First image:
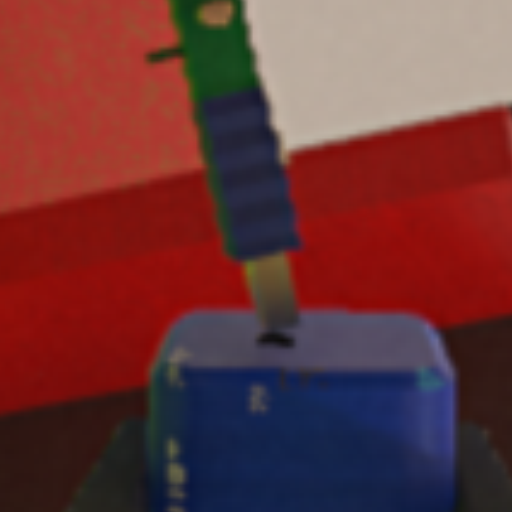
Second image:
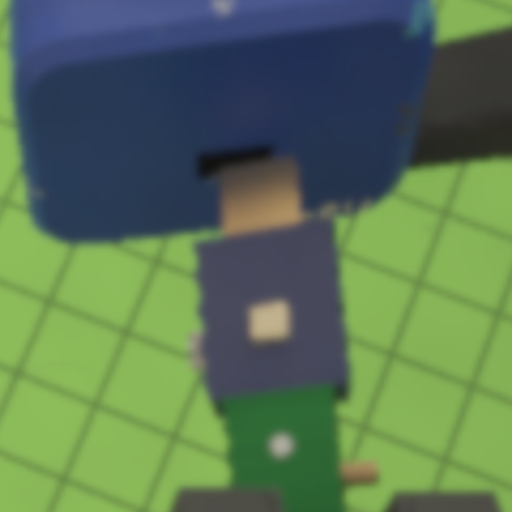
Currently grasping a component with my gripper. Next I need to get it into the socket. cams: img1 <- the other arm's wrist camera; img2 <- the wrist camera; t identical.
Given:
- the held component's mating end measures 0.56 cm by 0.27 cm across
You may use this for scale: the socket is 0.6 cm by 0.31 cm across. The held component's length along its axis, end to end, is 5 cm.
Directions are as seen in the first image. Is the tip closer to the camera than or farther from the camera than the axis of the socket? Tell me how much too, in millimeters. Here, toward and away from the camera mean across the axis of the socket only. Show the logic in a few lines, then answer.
The first image: tip at (280, 326), socket at (276, 340)
The second image: tip at (257, 170), socket at (234, 162)
Let g be the gap along the axis, d the offset away from the first image's camera, and s the offset to the right in the first image
s ≈ 0.3 mm
In the first image it looks 1.1 mm out along the axis: 0.99 g + 0.16 d = 1.1
In the second image it looks 1.7 mm across the axis (right is positive): -0.99 d + 0.1 s = 1.7
Solving: g = 1.4 mm, d = -1.7 mm
Final answer: closer, 1.7 mm
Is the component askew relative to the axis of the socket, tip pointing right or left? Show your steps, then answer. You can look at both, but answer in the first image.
Tip at (280, 326)
20 mm back along its center line: (223, 82)
If it were straight, that would be at (283, 75)
The difference has a component of 60.2 px left
At about 12.57 px/mm, that's 60.2 / 12.57 = 4.8 mm
Its tail end leans asin(4.8 / 20) = 14° that way, so its tip points right
Final answer: right
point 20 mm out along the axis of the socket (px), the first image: (279, 92)
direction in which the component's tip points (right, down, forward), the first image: [0.23, 0.97, 0.03]
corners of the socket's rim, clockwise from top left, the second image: (196, 153), (274, 143), (272, 171), (195, 180)
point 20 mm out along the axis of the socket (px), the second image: (259, 372)
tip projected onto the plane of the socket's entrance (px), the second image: (256, 156)
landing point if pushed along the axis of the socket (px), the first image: (279, 343)
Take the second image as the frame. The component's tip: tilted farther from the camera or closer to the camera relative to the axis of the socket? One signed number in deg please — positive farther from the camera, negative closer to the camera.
-14
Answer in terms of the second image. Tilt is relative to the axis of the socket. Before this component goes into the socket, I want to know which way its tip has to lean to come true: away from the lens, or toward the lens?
Away from the lens
